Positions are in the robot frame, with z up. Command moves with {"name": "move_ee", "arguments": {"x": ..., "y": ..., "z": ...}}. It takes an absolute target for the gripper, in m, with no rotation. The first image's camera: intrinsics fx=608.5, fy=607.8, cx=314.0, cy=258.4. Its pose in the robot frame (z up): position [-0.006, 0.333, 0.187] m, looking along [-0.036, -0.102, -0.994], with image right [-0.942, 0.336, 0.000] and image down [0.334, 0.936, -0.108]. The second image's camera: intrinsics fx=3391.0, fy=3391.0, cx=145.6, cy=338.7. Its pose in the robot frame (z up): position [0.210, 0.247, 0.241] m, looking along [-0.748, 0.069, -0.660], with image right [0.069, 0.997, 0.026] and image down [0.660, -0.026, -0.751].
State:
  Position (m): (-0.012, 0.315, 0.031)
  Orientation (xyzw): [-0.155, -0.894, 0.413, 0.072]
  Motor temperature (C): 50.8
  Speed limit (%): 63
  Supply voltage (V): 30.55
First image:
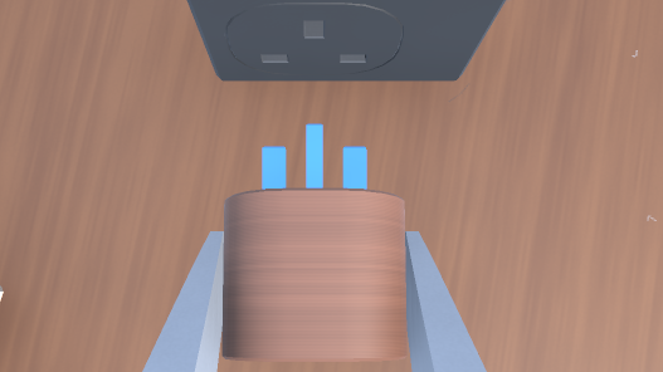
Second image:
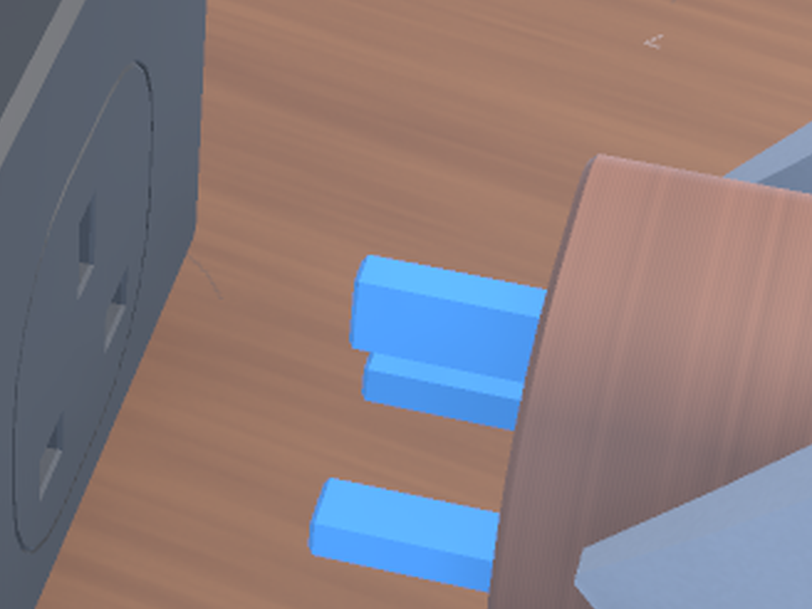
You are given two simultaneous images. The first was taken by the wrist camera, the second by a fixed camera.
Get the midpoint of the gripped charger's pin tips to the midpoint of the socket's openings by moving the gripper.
{"name": "move_ee", "arguments": {"x": -0.021, "y": 0.291, "z": 0.031}}
